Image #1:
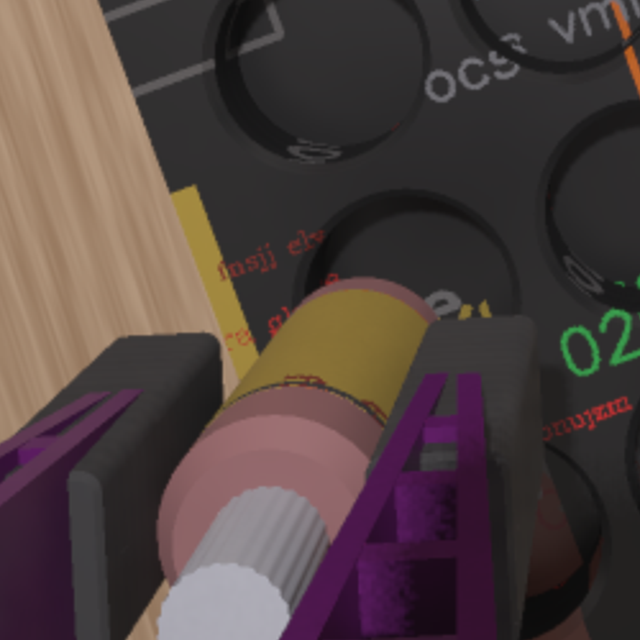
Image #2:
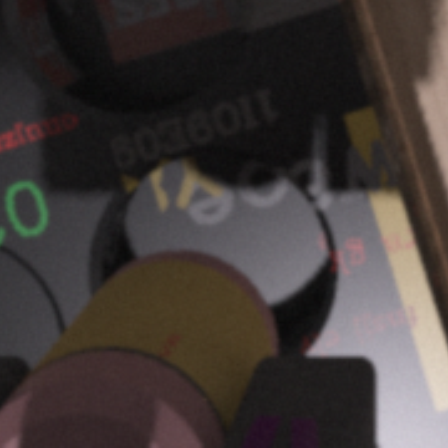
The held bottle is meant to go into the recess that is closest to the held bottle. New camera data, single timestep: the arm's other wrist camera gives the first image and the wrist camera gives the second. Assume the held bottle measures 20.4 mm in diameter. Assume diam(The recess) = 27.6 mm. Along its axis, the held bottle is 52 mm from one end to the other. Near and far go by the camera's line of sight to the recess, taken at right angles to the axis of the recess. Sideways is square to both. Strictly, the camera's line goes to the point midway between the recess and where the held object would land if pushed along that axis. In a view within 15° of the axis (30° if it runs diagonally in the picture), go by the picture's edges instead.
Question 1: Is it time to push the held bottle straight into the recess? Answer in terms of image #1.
Yes. It's lined up and straight, so guide it straight in.
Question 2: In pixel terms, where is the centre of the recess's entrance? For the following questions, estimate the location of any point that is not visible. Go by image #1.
(406, 303)
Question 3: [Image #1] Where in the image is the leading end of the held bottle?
(367, 360)
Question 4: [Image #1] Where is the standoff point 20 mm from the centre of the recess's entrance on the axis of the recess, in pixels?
(377, 361)
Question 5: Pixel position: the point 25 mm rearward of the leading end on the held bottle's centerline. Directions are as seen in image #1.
(314, 461)
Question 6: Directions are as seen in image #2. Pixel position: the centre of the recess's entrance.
(213, 270)
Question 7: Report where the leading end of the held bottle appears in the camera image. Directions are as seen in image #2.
(182, 341)
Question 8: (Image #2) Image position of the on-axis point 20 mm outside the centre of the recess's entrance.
(179, 326)
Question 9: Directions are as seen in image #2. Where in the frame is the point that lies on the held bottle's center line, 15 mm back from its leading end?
(151, 395)
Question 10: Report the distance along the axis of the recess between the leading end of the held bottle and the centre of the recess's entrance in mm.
21.9 mm
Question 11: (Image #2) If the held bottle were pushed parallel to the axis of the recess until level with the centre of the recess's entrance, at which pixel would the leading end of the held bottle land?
(219, 278)
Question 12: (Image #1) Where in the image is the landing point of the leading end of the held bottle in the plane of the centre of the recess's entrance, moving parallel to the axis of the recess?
(400, 296)
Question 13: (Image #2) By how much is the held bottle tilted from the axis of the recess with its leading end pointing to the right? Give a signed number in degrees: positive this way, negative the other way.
-0.2
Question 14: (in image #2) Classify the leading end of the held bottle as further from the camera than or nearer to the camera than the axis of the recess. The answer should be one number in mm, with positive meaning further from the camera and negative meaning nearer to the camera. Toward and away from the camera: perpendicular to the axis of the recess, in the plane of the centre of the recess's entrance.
0.4
